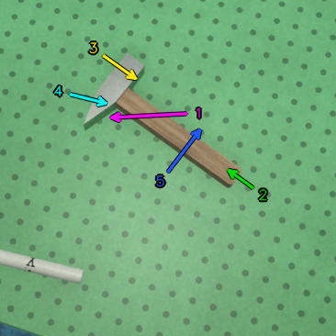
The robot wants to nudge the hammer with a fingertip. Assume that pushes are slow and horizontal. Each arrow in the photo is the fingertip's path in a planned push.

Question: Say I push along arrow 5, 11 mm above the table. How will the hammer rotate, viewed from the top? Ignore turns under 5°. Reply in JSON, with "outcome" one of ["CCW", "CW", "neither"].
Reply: {"outcome": "CCW"}
